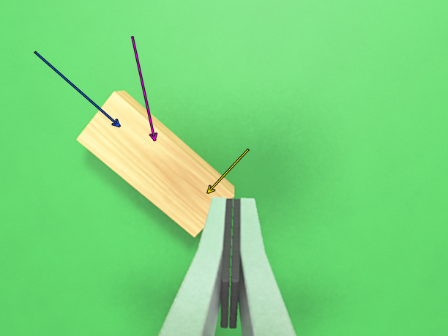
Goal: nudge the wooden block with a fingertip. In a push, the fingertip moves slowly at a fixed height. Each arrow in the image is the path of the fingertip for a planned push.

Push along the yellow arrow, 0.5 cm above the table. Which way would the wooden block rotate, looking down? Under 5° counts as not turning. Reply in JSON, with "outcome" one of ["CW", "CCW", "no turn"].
{"outcome": "CW"}
